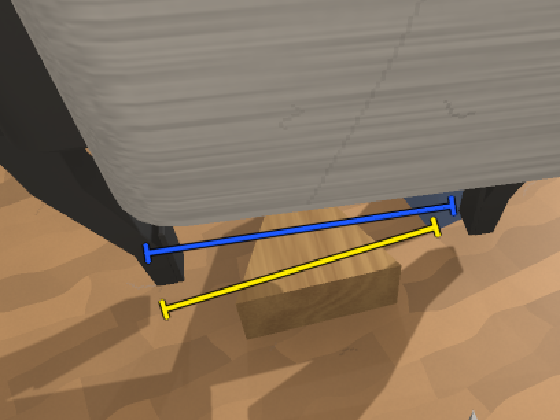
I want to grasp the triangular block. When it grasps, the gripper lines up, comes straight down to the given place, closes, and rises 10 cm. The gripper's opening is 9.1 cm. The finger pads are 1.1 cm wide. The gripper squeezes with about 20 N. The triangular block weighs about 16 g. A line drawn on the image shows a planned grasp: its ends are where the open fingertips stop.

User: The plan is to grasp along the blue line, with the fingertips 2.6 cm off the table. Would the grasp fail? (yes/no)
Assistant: yes
